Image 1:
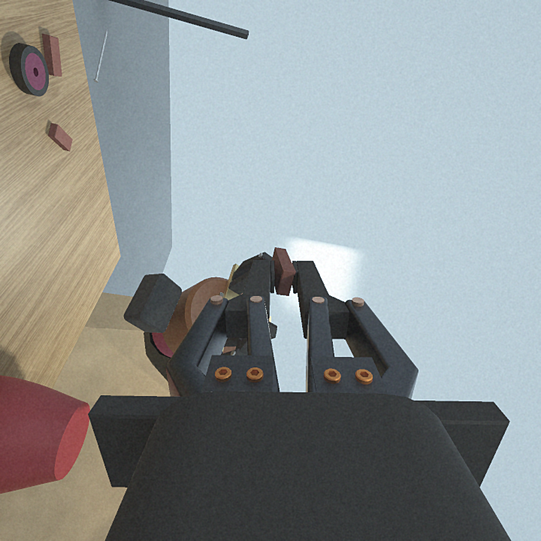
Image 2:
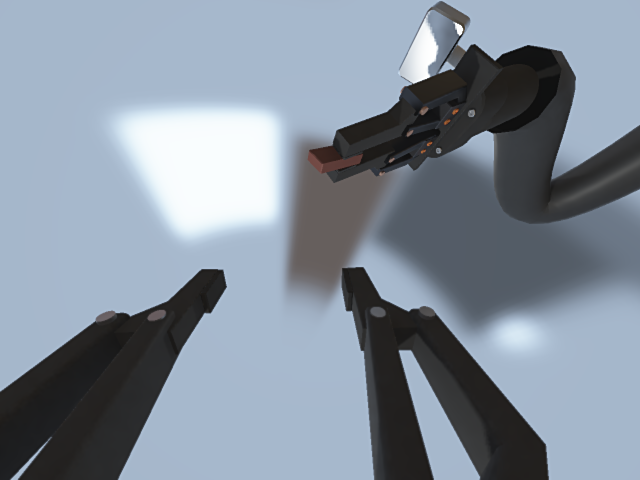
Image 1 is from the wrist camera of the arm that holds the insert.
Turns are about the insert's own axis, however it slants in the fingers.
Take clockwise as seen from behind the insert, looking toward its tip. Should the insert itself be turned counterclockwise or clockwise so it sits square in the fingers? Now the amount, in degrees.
12° counterclockwise

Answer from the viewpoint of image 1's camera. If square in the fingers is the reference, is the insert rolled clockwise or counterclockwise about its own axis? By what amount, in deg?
12° clockwise

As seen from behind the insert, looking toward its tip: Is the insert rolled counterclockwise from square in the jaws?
no

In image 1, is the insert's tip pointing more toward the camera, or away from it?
away
